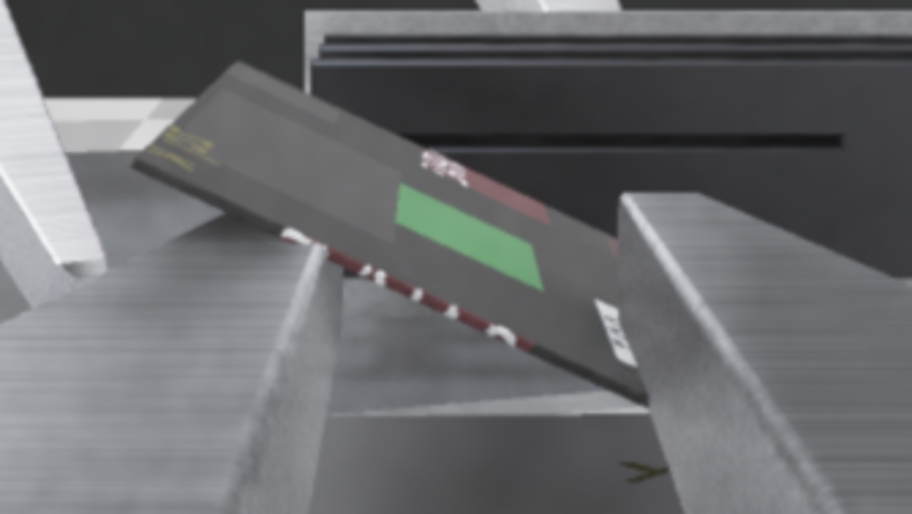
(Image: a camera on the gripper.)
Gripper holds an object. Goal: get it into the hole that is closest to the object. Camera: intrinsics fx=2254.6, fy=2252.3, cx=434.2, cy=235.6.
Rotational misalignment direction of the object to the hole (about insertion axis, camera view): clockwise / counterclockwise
clockwise

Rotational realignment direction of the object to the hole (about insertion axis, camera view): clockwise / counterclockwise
counterclockwise

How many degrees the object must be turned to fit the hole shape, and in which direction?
25° counterclockwise

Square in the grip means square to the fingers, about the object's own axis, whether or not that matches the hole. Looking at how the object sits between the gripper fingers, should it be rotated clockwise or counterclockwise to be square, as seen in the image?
Counterclockwise

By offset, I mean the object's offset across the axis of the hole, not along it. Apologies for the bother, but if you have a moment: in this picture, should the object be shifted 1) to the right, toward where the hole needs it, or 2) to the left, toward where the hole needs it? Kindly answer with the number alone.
1

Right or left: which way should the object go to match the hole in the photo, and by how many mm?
Right, 18.4 mm

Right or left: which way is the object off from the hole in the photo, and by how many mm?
Left, 18.4 mm
